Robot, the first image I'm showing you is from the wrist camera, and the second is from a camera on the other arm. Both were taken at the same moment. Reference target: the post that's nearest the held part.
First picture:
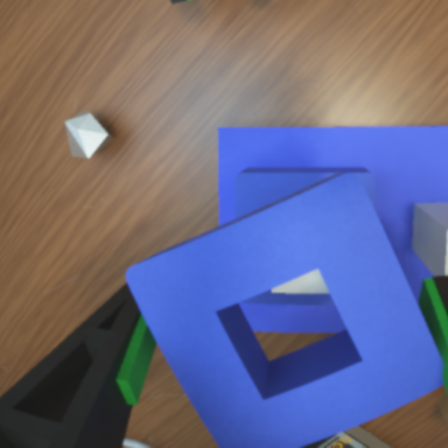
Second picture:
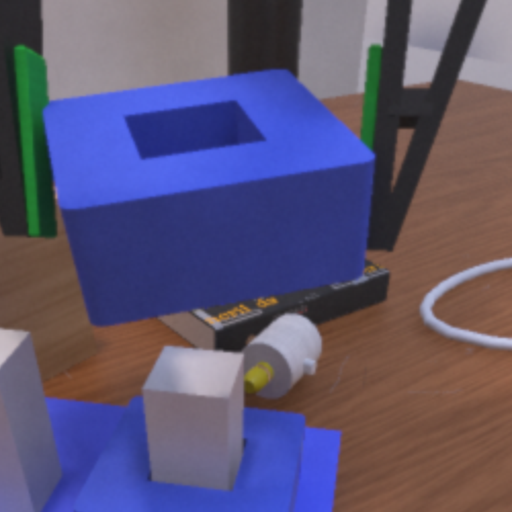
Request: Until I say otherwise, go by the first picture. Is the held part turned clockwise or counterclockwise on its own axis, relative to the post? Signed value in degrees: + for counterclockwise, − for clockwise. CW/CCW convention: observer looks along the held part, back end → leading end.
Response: 25
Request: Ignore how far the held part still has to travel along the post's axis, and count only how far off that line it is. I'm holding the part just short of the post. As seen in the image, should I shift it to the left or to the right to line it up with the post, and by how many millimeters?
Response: To the right, 2 mm
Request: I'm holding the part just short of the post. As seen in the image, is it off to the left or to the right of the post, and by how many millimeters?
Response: To the left, 2 mm
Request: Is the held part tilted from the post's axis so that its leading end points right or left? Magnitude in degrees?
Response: Left, 2°
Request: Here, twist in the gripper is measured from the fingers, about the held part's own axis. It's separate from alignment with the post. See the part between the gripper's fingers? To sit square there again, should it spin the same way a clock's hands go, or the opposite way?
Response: It should spin the same way as a clock's hands, by 25°.
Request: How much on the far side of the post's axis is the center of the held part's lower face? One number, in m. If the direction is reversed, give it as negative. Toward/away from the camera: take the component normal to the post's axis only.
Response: 0.002
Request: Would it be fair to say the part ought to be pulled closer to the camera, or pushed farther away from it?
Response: pulled
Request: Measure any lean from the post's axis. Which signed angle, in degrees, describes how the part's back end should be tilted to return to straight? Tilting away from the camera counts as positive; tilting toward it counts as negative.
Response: +7°
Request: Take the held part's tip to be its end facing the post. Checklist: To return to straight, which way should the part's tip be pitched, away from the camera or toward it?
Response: The tip should be pitched 7° toward the camera.
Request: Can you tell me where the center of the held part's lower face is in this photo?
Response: [290, 308]
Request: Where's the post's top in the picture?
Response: [303, 263]
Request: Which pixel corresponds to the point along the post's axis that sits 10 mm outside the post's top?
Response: [302, 276]
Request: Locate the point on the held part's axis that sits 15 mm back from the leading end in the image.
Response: [289, 333]
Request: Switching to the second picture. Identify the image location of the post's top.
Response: [195, 370]
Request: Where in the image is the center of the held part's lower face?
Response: [202, 238]
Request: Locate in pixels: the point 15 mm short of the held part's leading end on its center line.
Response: [193, 146]
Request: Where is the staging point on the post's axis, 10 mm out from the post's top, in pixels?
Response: [193, 324]
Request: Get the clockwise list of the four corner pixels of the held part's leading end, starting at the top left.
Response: [67, 206], [285, 171], [367, 278], [91, 330]
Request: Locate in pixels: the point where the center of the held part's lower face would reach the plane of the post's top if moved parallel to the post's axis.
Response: [206, 367]
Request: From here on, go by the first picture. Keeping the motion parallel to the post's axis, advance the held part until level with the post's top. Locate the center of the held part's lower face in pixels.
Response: [295, 269]
